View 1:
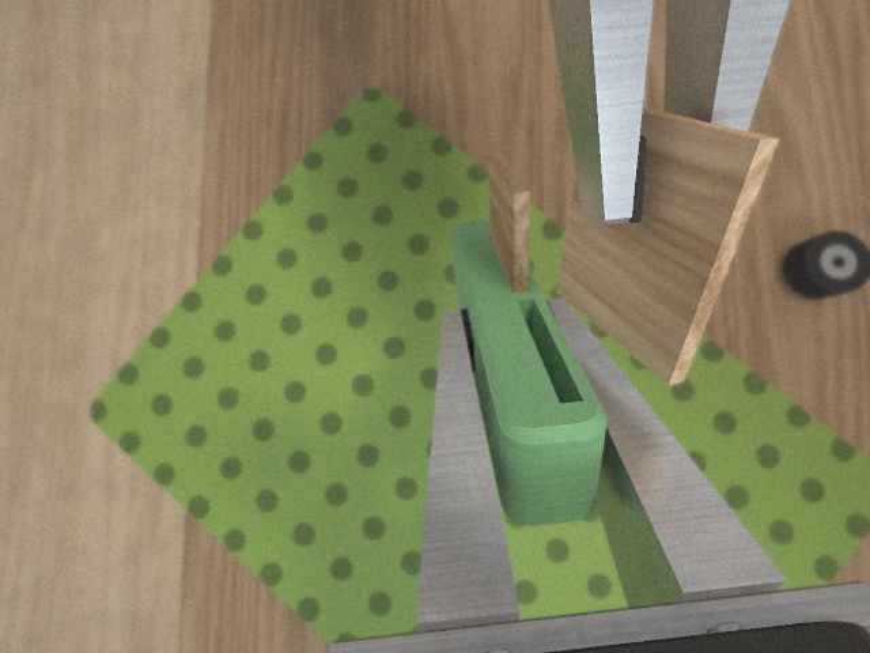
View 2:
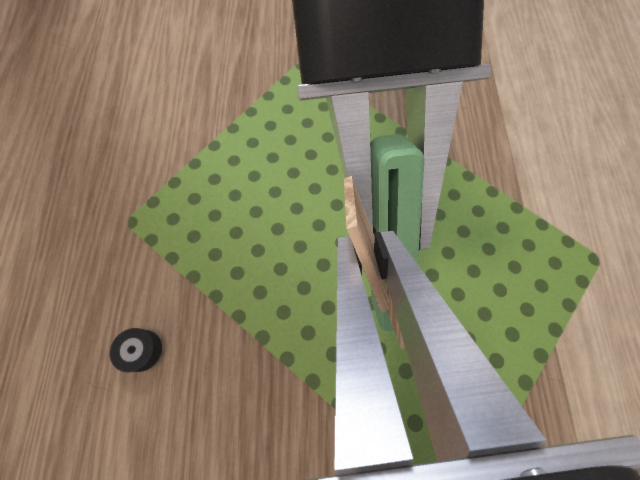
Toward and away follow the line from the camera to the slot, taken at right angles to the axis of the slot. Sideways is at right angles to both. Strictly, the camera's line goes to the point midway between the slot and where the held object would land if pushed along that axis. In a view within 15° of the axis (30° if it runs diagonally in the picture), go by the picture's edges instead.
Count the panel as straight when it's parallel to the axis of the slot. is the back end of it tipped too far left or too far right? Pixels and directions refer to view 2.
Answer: left
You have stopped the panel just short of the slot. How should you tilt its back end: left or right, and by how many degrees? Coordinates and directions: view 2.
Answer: Right, 6°
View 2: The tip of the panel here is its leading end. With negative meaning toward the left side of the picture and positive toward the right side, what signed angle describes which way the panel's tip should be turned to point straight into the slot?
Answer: -6°
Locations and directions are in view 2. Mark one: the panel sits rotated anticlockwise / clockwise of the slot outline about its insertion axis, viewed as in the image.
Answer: anticlockwise
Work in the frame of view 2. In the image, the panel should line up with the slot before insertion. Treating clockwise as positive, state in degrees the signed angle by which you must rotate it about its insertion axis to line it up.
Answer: +17°
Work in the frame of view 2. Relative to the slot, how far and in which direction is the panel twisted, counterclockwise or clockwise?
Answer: It's twisted 17° counterclockwise.
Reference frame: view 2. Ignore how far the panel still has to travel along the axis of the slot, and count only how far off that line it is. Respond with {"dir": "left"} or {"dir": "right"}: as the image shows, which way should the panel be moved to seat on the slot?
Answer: {"dir": "right"}
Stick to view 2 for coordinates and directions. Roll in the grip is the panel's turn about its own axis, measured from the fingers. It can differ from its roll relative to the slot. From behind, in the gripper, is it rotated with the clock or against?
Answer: against
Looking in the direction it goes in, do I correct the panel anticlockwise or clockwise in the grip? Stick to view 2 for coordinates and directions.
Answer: clockwise
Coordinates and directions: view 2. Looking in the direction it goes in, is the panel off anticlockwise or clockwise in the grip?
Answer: anticlockwise
